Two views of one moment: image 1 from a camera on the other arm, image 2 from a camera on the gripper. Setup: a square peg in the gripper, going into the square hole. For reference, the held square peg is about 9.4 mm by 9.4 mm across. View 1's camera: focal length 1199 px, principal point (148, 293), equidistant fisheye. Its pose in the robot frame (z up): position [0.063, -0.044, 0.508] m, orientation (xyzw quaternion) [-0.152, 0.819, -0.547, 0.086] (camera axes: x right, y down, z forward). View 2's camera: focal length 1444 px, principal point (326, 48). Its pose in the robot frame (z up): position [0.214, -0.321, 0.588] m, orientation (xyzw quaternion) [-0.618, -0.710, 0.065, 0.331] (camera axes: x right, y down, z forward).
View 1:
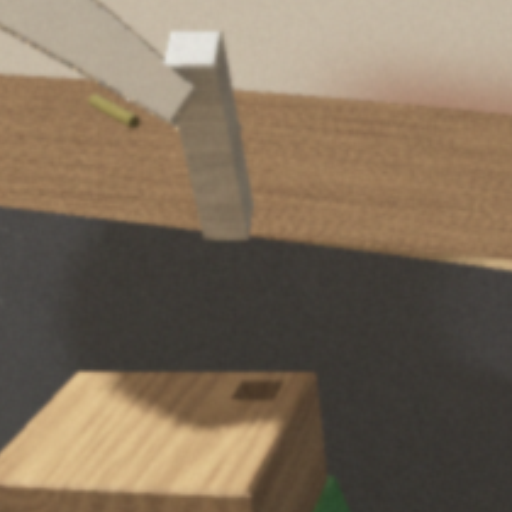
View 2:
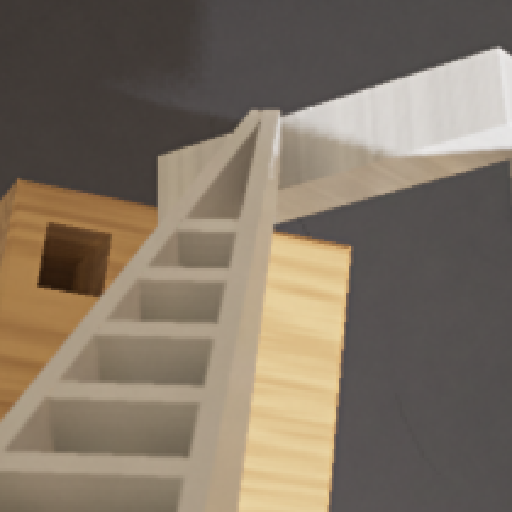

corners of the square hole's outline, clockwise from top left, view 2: (47, 221), (112, 233), (102, 298), (36, 286)
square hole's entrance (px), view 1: (257, 390)

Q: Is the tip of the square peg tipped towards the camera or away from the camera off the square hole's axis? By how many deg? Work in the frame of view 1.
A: away, 34°

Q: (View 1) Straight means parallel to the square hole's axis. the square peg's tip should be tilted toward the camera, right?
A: yes
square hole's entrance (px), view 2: (75, 259)

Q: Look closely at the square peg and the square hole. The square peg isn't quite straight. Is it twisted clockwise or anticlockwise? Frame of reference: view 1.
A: anticlockwise
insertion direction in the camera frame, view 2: [-0.38, 0.33, 0.86]
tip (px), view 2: (179, 200)
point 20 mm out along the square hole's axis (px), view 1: (246, 307)
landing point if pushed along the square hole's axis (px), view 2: (102, 264)
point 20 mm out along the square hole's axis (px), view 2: (107, 230)
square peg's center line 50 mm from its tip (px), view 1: (193, 48)
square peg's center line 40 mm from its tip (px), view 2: (446, 121)
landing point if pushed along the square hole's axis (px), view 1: (253, 398)
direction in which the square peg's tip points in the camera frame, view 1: [0.18, 0.58, 0.79]
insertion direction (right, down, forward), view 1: [0.15, 0.93, 0.32]

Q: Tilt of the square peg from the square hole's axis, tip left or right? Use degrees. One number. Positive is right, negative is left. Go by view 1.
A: 2

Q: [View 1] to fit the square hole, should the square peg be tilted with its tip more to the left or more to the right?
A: left
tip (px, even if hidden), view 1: (229, 223)
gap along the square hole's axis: 40.6 mm

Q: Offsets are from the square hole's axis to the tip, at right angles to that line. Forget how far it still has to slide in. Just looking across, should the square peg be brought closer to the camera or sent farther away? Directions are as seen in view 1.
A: farther away

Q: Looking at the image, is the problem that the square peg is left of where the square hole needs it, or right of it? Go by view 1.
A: It's left of it.

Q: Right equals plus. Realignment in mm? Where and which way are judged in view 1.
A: 1.3 mm
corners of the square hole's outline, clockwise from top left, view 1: (242, 380), (285, 380), (274, 400), (229, 399)
